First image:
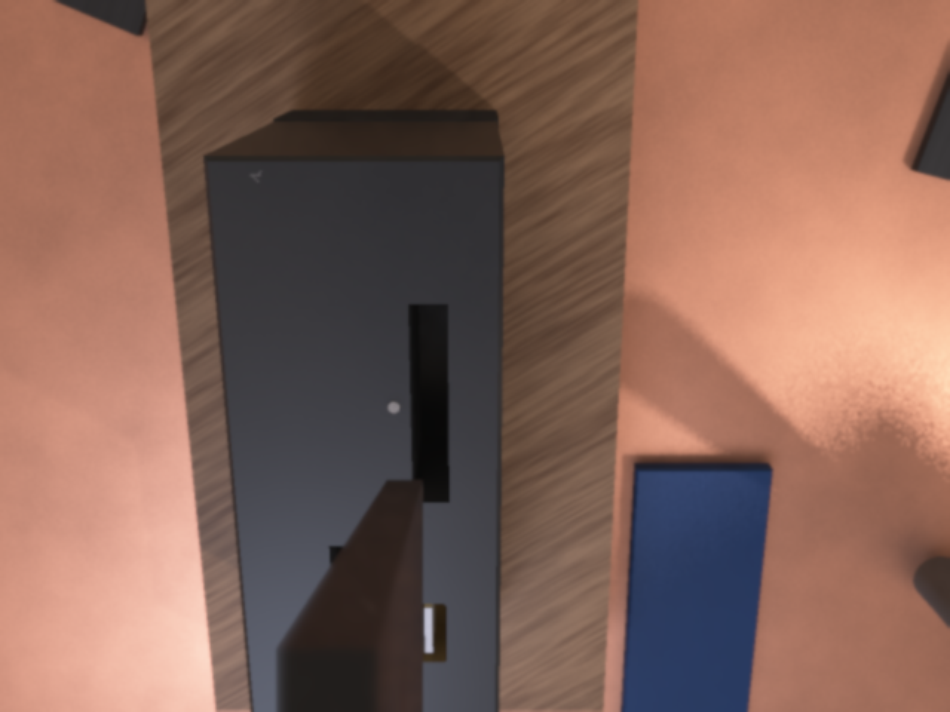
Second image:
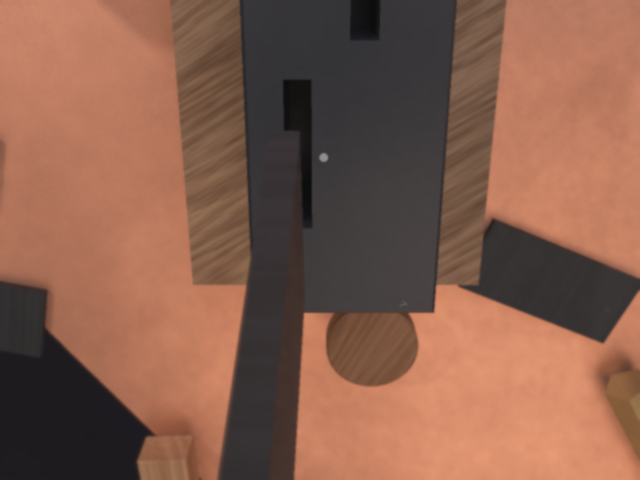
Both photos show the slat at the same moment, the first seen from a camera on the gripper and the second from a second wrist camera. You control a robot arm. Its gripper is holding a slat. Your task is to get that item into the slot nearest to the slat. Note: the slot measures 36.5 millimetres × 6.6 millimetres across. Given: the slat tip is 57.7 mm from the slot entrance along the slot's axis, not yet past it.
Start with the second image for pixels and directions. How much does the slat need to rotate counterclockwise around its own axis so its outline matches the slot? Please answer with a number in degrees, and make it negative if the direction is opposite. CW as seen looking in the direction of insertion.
0.0
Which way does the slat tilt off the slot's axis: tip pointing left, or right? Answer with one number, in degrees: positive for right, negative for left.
+1.6
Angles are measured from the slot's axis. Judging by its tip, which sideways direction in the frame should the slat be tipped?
Left
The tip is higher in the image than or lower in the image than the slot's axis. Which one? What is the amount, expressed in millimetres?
higher, 5.0 mm
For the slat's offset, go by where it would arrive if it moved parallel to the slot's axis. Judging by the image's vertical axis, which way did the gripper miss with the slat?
Up
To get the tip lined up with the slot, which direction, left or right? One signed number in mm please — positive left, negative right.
+0.4
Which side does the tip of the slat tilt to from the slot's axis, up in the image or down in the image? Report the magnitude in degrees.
up, 20.2°
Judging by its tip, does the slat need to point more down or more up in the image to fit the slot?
down
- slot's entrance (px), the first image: (429, 406)
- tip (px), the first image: (405, 625)
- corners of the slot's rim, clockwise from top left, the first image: (408, 303), (447, 303), (449, 503), (412, 503)
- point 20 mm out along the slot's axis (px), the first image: (423, 454)
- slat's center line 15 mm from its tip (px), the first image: (398, 660)
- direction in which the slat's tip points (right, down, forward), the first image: [-0.03, 0.03, 1.00]
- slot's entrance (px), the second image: (298, 157)
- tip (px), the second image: (289, 223)
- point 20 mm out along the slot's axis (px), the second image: (295, 182)
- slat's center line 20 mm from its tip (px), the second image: (280, 321)
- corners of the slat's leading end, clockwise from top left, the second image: (269, 130), (300, 130), (305, 298), (280, 298)
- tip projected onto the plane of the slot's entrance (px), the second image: (299, 136)
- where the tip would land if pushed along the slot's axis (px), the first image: (427, 433)
